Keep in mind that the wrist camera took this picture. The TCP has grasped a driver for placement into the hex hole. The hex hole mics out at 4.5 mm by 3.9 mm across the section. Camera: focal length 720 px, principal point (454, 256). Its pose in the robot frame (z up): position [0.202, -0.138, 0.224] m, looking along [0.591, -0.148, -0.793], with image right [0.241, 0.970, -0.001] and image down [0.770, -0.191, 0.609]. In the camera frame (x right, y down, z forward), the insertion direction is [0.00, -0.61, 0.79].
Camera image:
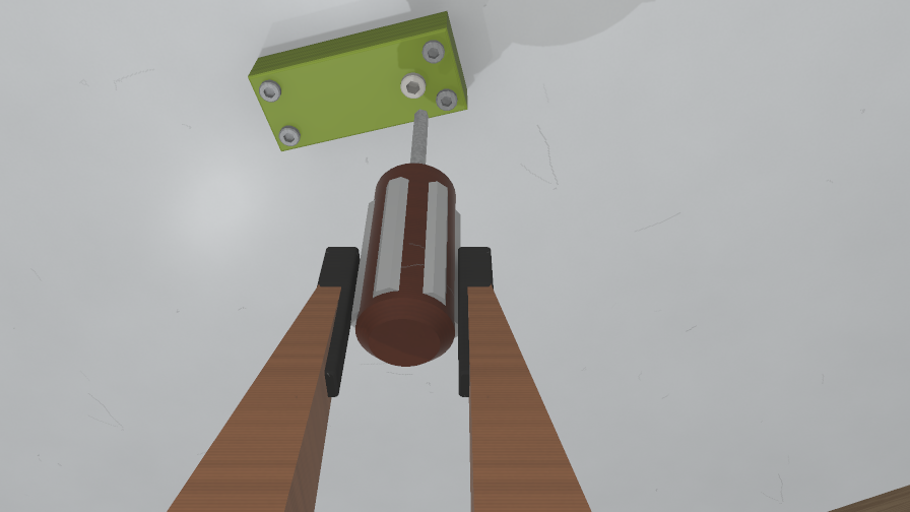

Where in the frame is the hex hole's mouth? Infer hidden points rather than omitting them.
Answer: (413, 87)

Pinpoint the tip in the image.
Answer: (421, 114)

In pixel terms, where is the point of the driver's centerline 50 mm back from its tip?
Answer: (413, 220)

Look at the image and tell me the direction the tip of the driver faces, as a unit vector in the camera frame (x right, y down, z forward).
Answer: [0.00, -0.67, 0.74]

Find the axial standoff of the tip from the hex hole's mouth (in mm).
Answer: 9.8 mm

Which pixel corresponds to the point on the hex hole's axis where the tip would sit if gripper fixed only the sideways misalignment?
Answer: (411, 101)

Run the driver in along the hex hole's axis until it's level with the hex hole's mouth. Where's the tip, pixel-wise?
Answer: (422, 100)

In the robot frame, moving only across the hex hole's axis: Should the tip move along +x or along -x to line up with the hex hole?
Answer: -x

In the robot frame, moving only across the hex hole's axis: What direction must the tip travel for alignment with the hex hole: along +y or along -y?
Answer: -y

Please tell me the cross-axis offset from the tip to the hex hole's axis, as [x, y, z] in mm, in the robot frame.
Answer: [-4.8, -1.8, 0.0]

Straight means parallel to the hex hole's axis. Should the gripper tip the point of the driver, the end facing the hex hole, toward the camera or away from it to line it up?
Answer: Away from it

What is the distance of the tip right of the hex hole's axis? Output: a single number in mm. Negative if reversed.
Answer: 3.3

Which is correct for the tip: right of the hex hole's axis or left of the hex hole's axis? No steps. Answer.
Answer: right

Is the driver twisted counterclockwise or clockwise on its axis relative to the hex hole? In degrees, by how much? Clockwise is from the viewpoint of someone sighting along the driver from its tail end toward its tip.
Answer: 0°

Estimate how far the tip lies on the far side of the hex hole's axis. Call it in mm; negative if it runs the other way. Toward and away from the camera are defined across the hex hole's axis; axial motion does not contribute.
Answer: 3.8

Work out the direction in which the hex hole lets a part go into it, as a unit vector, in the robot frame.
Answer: [0.00, 0.00, -1.00]
